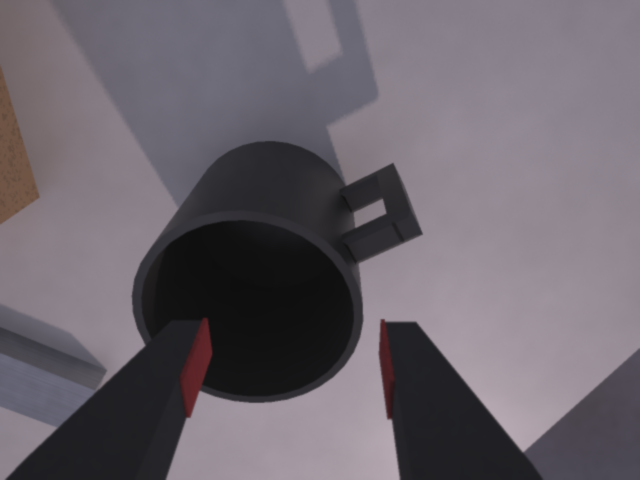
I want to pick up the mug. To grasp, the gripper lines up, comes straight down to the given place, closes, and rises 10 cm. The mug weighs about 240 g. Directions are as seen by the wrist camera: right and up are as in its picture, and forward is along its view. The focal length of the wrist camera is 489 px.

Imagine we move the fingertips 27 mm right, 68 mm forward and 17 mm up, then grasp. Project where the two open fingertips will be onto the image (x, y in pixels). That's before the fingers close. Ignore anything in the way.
(314, 260) and (425, 260)

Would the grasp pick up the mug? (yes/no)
yes

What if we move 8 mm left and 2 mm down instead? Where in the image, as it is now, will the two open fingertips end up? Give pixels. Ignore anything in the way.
(181, 342) and (350, 343)

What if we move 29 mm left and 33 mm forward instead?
(146, 316) and (281, 317)

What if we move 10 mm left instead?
(172, 335) and (341, 336)

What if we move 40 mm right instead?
(361, 335) and (532, 336)

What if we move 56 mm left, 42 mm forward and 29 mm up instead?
(75, 229) and (203, 229)

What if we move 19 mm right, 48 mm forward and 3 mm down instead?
(291, 318) and (414, 318)

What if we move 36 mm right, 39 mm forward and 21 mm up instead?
(340, 253) and (471, 253)
